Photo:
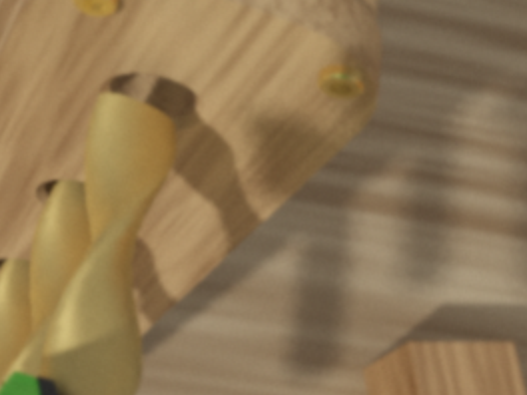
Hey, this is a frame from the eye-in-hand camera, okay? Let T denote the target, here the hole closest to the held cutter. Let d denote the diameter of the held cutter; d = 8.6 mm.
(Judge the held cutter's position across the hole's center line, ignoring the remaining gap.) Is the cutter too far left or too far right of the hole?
left

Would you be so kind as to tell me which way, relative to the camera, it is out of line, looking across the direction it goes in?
Toward the camera

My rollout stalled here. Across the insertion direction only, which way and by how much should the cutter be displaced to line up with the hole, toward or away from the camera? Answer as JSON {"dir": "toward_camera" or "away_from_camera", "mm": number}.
{"dir": "away_from_camera", "mm": 3.7}

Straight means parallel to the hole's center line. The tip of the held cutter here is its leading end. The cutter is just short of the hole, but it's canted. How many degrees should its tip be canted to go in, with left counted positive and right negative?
-2°

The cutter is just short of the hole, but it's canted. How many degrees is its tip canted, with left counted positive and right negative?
+2°
